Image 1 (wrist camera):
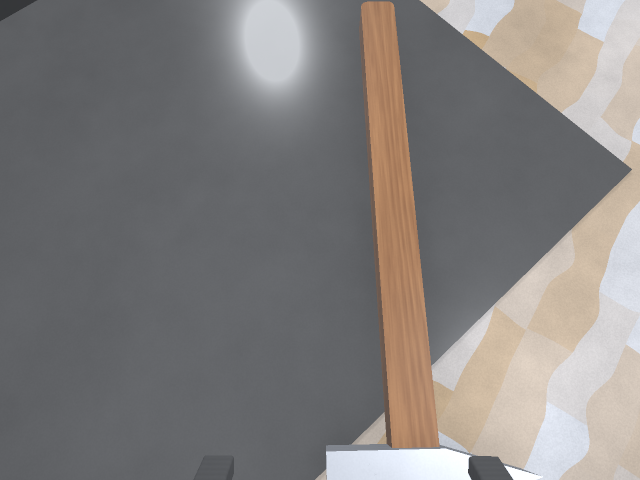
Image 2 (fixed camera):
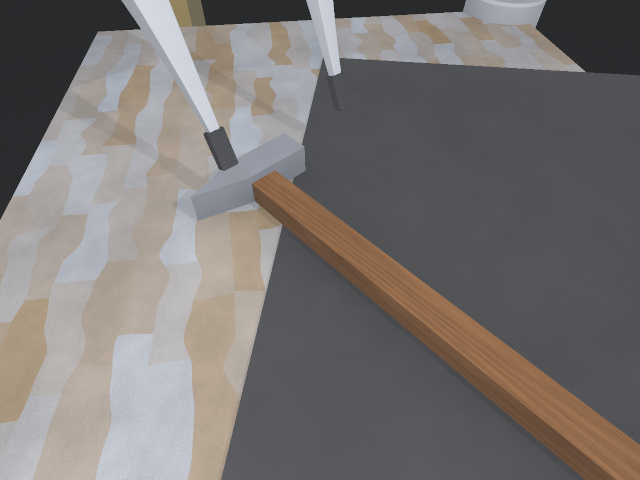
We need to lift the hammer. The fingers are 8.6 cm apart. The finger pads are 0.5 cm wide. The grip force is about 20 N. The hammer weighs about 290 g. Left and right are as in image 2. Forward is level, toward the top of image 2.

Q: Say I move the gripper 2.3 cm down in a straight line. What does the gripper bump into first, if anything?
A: The hammer
